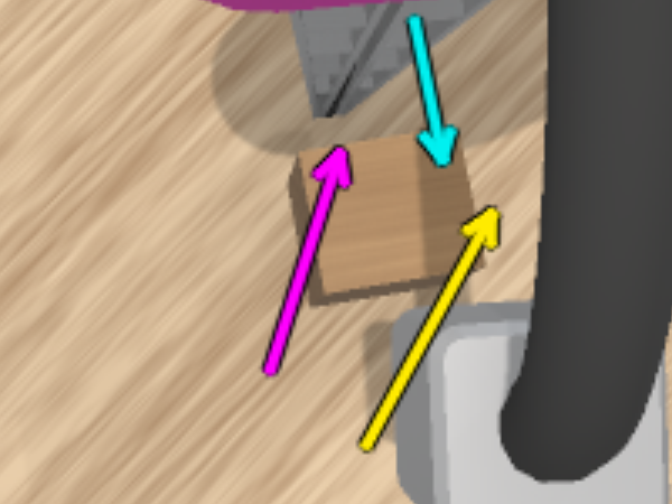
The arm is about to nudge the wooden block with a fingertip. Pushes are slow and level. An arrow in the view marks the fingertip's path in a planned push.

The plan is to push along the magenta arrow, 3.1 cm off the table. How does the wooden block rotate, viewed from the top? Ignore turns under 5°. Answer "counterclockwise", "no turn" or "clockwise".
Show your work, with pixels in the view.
The push goes from (270, 370) to (340, 153).
In the view, it goes mostly up.
The center of mass is at (379, 221). Projected to the push's height, it's at (388, 212).
The push's line passes left of the center of mass.
Pushing up, left of the center of mass, turns it clockwise.
Answer: clockwise
